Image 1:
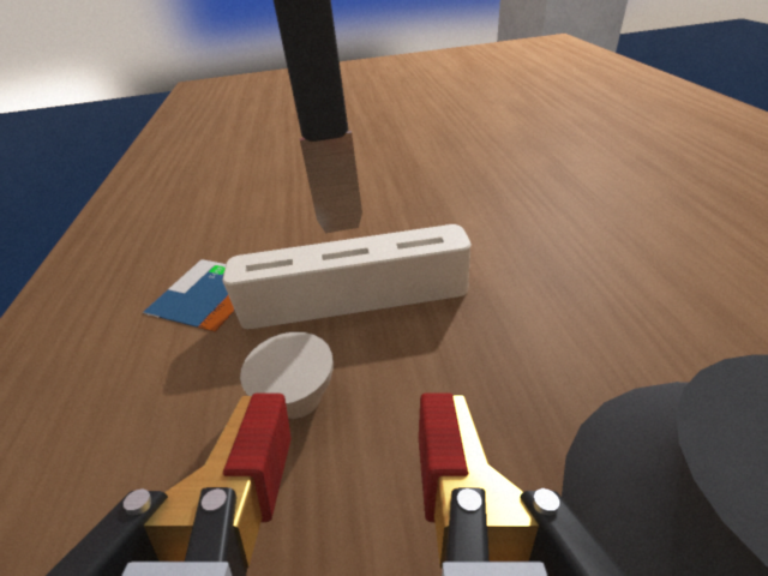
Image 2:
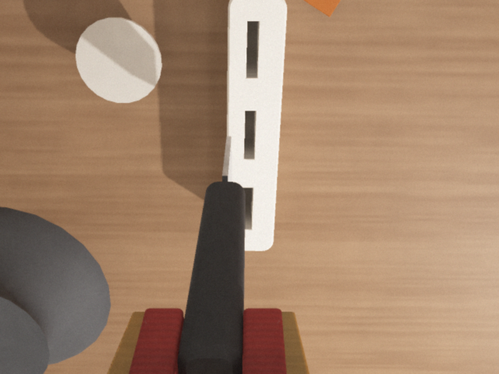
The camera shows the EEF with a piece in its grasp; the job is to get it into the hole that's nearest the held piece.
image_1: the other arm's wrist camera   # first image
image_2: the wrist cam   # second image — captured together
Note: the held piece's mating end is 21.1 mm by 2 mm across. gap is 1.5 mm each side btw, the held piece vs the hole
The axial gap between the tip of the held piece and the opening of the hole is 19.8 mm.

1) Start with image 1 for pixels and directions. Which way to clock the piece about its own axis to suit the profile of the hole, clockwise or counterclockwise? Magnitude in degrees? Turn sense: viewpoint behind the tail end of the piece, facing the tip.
Clockwise, 2°

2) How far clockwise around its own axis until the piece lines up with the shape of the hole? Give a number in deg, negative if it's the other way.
2

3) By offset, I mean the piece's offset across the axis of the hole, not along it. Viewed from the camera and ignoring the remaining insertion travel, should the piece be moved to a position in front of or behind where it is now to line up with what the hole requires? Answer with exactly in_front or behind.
behind

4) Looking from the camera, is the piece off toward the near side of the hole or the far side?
Near side
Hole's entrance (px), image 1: [345, 254]
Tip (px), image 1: [342, 230]
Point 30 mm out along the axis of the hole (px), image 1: [336, 202]
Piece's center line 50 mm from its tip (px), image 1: [323, 123]
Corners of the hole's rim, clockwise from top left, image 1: [321, 254], [367, 247], [368, 253], [321, 260]
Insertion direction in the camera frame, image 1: [0.08, 0.76, 0.65]
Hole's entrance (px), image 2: [249, 135]
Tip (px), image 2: [230, 153]
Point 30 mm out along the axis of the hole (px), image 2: [249, 161]
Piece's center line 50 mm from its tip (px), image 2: [225, 209]
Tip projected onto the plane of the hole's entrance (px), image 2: [231, 136]
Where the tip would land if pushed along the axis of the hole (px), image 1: [347, 263]
